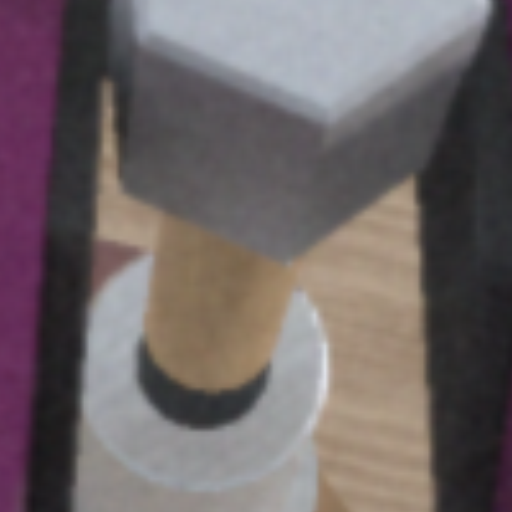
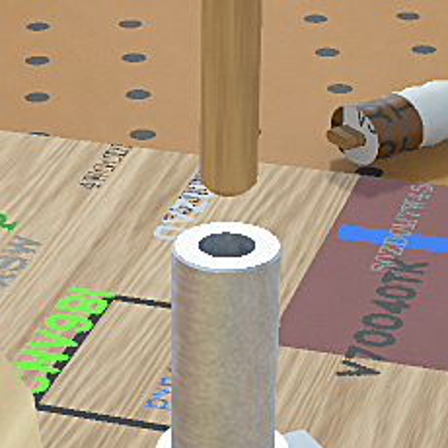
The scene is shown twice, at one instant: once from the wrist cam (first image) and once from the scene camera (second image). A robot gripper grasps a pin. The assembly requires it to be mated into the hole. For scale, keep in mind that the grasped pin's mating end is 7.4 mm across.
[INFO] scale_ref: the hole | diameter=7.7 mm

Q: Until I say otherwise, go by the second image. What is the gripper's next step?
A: It's lined up and straight, so push it straight in.
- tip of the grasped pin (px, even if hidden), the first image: (210, 328)
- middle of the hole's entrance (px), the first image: (202, 362)
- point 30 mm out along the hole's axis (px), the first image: (235, 222)
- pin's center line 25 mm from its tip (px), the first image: (239, 203)
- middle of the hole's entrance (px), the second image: (227, 245)
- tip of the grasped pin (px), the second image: (228, 188)
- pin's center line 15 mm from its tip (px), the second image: (230, 78)
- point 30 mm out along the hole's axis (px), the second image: (231, 24)
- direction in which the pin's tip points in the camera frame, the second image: [0.03, 0.84, 0.54]
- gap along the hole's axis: 8.1 mm
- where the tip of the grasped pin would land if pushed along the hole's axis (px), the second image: (227, 245)
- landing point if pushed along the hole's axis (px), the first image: (202, 362)
